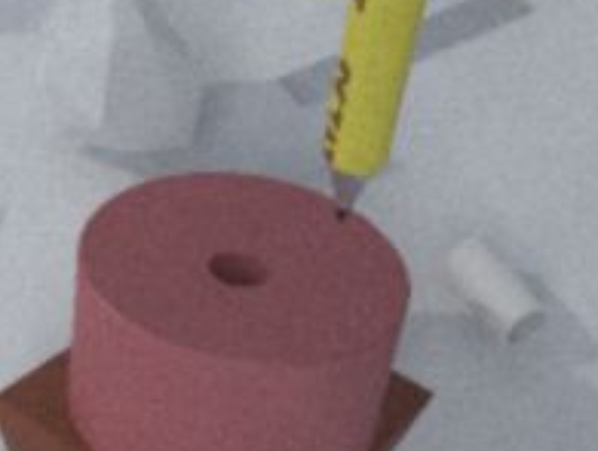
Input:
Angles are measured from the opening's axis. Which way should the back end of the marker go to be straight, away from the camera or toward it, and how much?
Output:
Away from the camera, 10 degrees.

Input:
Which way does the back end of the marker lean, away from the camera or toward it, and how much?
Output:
Toward the camera, 10 degrees.

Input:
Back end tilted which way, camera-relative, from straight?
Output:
Toward the camera.

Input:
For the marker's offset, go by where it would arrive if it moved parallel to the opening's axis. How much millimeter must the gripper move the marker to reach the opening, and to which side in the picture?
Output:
18.9 mm to the left

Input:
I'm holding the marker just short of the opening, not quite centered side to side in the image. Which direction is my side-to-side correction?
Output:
Leftward.
